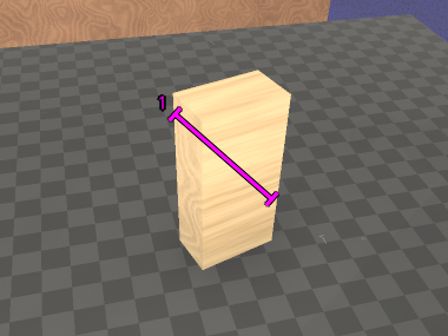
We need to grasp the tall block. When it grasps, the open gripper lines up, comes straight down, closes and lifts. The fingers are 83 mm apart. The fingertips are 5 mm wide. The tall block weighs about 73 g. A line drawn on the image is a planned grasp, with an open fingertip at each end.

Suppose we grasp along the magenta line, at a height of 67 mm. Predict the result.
It's held firmly, and lifts cleanly.
